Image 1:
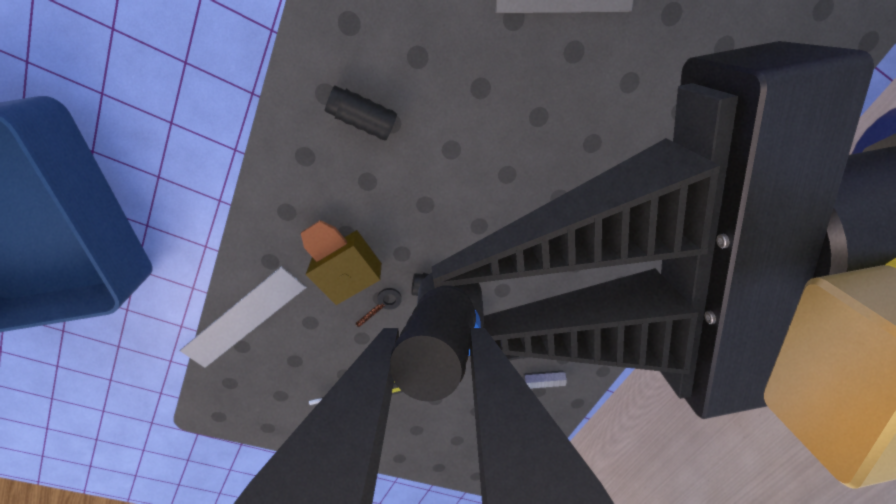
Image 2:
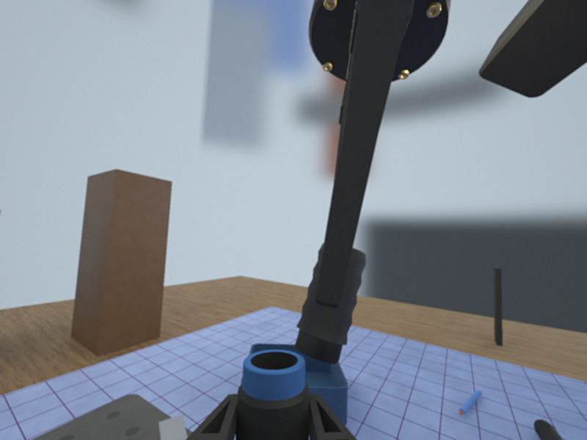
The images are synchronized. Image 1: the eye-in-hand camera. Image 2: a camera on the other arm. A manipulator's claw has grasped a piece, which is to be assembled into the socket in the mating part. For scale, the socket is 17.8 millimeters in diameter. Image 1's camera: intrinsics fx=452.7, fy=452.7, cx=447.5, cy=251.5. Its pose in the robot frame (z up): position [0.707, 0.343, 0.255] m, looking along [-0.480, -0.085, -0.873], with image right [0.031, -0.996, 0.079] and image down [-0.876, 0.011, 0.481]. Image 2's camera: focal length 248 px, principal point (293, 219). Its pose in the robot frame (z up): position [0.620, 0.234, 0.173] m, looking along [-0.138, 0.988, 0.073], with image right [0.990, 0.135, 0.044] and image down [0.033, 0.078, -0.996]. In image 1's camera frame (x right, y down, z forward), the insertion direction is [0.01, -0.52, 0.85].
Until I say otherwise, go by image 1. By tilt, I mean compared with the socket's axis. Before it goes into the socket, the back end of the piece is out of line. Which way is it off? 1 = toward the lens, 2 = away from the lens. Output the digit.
1
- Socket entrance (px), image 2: (274, 359)
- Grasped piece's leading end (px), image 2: (316, 354)
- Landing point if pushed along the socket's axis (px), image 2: (316, 361)
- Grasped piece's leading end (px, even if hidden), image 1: (448, 308)
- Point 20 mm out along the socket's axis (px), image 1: (448, 380)

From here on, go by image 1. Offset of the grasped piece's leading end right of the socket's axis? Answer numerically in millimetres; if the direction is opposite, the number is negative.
-0.5
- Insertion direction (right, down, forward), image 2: [-0.01, 0.99, -0.17]
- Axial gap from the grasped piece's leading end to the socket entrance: 2.6 mm
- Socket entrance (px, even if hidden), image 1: (449, 338)
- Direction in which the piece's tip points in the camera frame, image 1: [0.14, -0.25, 0.96]
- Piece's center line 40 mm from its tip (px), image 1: (426, 367)
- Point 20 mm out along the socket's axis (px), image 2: (275, 304)
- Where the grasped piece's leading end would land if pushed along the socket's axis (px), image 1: (448, 303)

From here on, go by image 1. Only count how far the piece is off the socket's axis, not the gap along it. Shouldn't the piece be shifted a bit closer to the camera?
No

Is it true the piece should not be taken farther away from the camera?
No

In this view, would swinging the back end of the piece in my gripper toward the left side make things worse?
Yes
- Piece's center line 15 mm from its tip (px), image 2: (326, 313)
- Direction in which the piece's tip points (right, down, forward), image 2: [-0.30, 0.92, -0.26]
